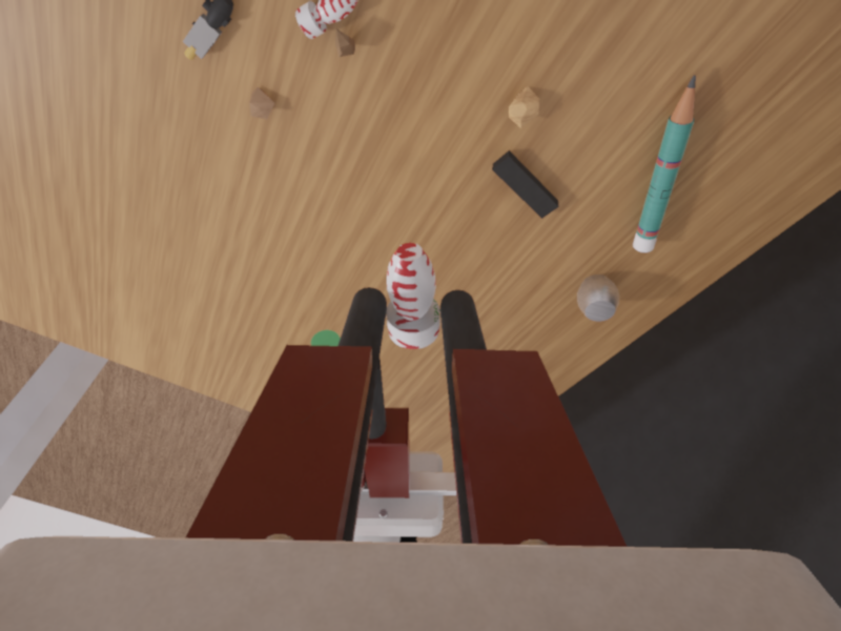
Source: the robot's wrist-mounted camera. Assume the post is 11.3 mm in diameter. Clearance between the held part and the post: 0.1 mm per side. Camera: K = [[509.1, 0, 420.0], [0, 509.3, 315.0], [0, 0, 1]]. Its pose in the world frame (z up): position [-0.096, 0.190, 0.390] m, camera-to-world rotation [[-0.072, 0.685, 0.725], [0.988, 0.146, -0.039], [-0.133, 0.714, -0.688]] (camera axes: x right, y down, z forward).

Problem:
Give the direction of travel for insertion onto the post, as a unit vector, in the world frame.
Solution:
[1.00, 0.04, -0.06]
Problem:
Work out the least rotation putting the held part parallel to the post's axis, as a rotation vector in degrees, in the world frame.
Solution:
[0, -2, -3]
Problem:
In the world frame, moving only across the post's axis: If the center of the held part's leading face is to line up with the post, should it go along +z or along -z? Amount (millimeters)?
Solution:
+z, 11.0 mm
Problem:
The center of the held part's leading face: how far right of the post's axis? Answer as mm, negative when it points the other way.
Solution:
34.4
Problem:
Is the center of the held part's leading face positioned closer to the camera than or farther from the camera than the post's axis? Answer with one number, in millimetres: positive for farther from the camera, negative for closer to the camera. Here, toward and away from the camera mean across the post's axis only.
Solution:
2.3
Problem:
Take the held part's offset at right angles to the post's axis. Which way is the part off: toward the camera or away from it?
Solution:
Away from the camera, 2.3 mm.
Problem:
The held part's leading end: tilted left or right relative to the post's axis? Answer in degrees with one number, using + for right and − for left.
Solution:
3
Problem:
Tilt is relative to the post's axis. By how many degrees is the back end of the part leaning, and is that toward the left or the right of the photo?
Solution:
3°, toward the left.
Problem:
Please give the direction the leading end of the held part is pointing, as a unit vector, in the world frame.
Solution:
[0.99, 0.09, -0.10]
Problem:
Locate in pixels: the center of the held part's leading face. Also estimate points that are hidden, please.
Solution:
(414, 328)
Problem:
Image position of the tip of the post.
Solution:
(325, 341)
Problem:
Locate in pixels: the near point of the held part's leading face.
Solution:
(417, 349)
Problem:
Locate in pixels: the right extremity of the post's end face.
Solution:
(340, 340)
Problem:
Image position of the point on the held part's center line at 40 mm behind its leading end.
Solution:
(409, 255)
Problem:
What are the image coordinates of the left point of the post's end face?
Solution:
(310, 342)
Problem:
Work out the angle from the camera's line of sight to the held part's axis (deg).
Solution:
37 degrees
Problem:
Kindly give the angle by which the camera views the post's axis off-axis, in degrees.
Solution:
38 degrees
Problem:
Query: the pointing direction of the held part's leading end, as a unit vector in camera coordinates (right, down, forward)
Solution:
[0.03, 0.62, 0.78]
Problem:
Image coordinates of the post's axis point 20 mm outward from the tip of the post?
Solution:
(319, 307)
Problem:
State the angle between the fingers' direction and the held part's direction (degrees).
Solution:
62 degrees
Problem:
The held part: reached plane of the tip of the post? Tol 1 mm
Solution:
yes
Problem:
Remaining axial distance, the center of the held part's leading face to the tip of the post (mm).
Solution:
0.7 mm
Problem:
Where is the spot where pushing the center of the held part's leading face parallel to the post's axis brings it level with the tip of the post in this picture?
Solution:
(413, 329)
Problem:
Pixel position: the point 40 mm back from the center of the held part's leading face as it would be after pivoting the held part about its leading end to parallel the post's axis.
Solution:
(416, 253)
